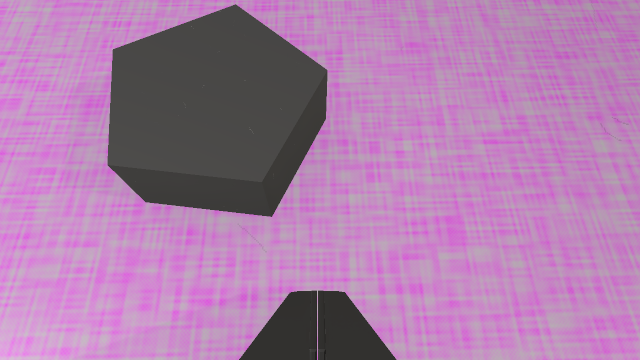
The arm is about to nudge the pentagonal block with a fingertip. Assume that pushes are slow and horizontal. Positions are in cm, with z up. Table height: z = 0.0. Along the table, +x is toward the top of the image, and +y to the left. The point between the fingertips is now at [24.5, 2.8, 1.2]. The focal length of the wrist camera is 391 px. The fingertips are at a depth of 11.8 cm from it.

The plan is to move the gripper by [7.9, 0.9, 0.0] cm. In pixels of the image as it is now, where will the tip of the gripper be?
[295, 87]

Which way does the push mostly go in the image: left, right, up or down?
up

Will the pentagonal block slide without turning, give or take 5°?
No.
